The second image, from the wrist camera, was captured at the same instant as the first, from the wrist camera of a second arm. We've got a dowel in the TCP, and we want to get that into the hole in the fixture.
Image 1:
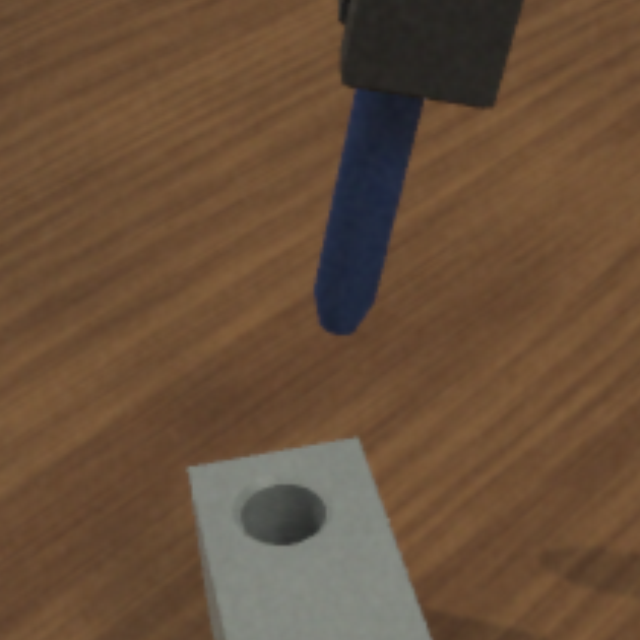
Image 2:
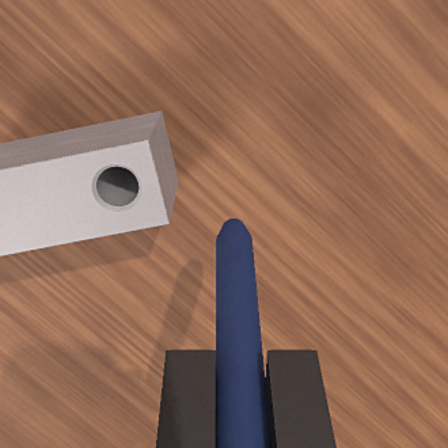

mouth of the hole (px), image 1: [283, 508]
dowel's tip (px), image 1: [337, 323]
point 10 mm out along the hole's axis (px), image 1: [279, 462]
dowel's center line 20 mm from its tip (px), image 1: [359, 228]
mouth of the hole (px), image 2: [116, 188]
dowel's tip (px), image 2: [233, 227]
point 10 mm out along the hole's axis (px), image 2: [110, 200]
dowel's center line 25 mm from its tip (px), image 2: [236, 285]
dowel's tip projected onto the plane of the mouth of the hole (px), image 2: [233, 216]
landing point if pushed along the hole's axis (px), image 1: [339, 359]
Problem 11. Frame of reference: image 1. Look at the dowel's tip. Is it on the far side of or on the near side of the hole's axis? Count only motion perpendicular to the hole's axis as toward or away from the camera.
far side
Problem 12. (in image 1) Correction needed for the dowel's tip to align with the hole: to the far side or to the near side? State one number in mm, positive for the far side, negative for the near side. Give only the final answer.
-37
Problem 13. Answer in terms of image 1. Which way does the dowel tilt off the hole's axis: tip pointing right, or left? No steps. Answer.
left
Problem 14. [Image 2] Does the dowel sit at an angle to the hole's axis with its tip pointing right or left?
left
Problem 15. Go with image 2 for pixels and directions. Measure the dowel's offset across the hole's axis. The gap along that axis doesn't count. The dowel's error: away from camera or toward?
Away from the camera.
